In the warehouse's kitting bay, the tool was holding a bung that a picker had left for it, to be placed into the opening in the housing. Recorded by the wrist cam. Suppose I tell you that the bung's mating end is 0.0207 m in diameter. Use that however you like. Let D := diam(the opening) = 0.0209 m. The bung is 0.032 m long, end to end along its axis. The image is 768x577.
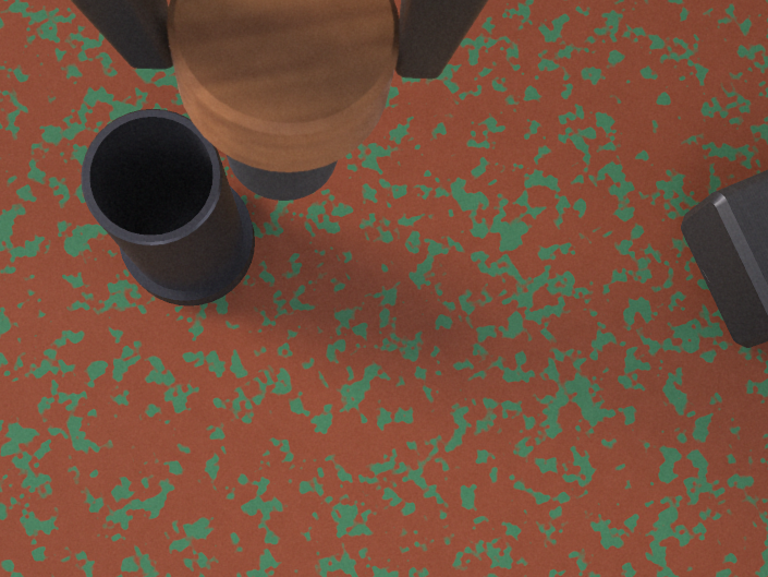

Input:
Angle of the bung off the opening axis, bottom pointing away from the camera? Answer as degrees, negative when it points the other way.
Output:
-2
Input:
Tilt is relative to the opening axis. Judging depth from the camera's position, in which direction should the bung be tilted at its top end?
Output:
Toward the camera's position
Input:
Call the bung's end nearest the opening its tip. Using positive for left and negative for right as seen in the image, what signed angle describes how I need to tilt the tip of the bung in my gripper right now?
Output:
-5°
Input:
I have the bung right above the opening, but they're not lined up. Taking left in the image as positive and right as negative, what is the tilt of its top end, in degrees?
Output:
-5°
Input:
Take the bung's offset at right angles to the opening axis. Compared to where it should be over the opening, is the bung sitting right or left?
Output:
right
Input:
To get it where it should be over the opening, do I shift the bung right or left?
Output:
left
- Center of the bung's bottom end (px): (282, 147)
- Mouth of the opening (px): (151, 175)
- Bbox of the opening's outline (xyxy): [89, 116, 212, 235]
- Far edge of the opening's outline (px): (132, 120)
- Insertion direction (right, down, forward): [-0.02, 0.10, 0.99]
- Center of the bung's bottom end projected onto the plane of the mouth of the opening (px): (285, 166)
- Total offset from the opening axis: 22.8 mm
